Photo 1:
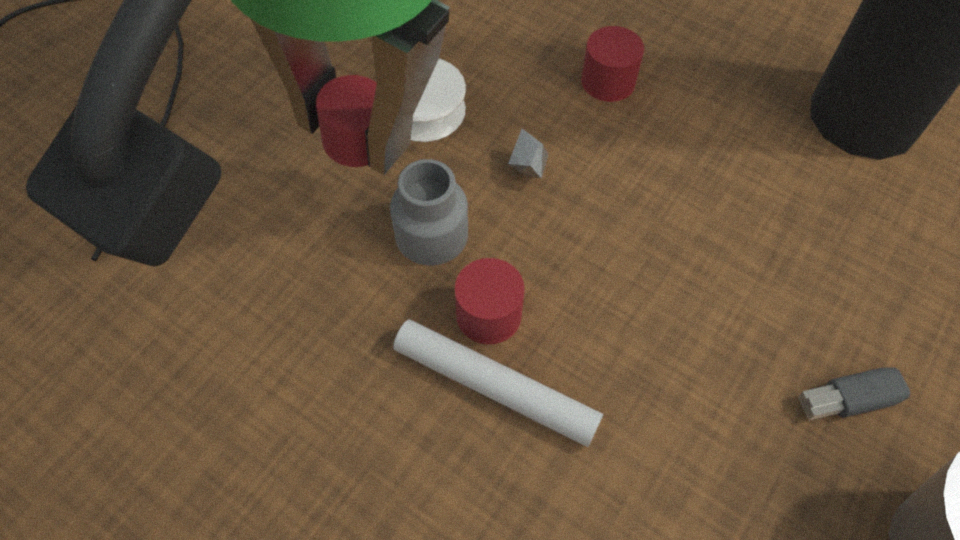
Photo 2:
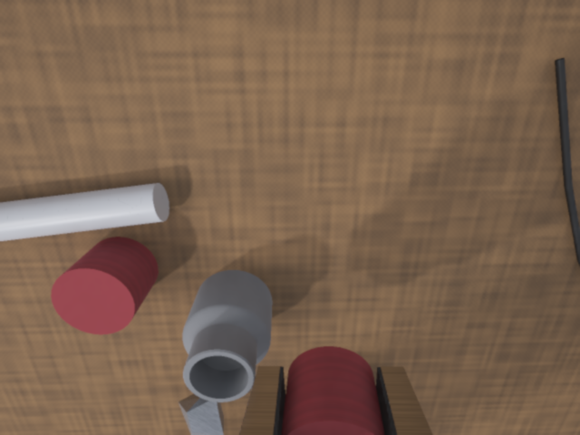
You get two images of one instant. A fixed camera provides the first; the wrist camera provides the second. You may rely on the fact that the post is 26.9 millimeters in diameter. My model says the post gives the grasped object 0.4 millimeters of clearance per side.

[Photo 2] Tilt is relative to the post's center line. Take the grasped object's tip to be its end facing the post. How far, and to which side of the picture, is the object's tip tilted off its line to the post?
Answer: 6° to the right

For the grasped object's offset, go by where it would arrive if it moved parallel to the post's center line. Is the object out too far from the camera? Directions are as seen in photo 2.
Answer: No

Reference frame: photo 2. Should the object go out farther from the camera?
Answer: Yes

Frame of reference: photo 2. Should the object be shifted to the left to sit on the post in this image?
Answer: Yes
